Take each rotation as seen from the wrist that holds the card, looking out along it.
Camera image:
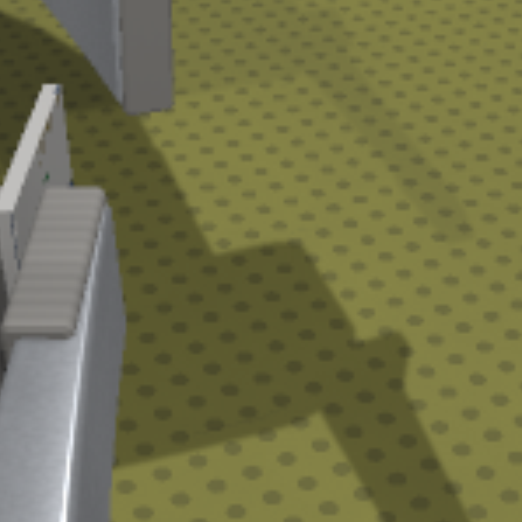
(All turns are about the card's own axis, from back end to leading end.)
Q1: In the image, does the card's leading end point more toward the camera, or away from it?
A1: Away
